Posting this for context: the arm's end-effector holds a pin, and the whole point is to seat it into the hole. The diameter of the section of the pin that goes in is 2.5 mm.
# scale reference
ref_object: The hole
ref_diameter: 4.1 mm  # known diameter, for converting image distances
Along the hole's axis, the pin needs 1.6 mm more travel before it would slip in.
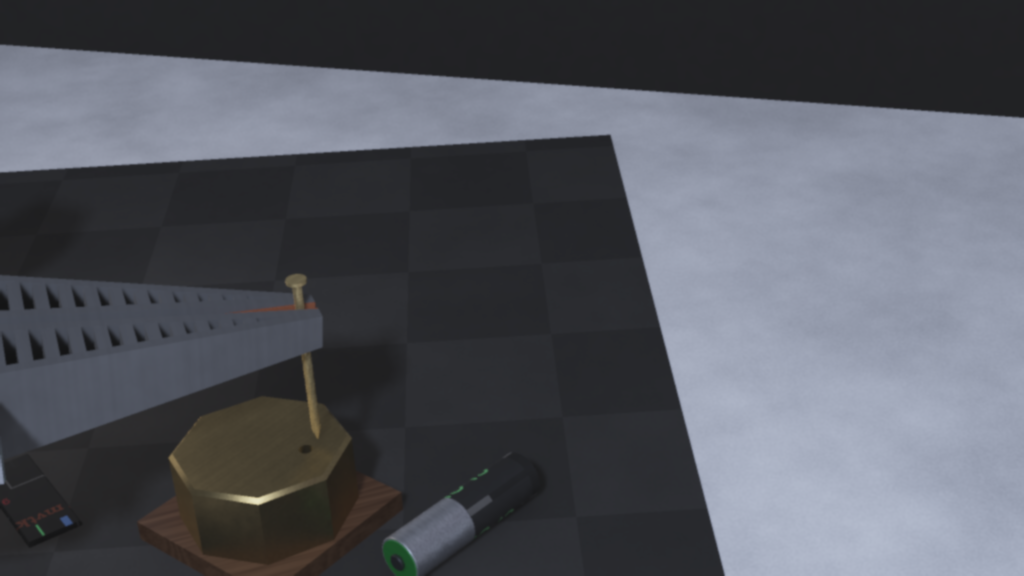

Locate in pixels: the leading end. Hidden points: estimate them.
[317, 438]
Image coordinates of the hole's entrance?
[305, 449]
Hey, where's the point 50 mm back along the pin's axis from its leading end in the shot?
[296, 283]
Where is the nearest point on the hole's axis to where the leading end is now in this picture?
[305, 444]
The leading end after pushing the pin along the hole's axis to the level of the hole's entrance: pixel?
[318, 443]
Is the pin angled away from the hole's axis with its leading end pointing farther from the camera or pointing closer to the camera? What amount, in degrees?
closer, 0.2°
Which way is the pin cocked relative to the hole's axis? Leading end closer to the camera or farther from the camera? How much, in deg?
closer, 0.2°
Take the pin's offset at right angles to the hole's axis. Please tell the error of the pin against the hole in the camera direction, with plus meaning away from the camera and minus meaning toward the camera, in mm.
+2.0 mm
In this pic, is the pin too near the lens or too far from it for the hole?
Too far
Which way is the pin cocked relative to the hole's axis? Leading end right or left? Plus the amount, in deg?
0.0°
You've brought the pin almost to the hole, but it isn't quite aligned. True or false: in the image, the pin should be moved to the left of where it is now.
True
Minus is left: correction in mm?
-3.6 mm
